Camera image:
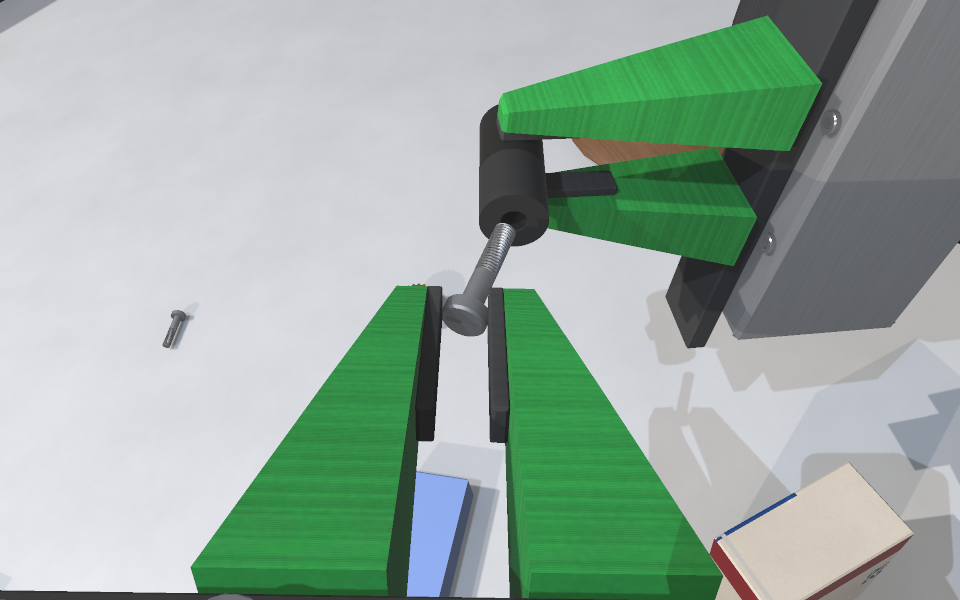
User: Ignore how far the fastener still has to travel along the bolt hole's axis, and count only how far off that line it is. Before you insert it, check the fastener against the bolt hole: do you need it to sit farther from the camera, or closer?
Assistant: Farther
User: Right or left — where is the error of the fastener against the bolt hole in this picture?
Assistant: Left
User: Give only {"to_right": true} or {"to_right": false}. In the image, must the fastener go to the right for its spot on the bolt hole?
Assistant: {"to_right": true}
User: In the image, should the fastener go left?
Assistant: No
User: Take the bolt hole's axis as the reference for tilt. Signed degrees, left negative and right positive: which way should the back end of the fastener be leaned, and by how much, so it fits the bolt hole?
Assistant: +20°
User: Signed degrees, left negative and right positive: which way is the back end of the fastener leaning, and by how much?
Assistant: -20°
